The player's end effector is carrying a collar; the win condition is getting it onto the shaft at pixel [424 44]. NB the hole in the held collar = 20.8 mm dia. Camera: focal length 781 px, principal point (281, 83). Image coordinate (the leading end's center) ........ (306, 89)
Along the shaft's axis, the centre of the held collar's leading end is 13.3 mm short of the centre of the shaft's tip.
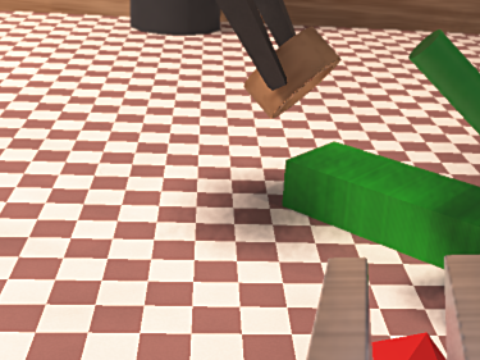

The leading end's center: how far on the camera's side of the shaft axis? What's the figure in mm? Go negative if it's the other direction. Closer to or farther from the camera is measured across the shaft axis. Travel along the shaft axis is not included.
-4.1
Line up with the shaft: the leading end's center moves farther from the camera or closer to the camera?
closer
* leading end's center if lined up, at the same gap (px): (393, 10)
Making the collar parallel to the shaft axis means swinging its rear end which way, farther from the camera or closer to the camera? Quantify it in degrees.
closer, 14°
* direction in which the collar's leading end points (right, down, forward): [0.65, 0.75, -0.13]
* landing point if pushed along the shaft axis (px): (336, 121)
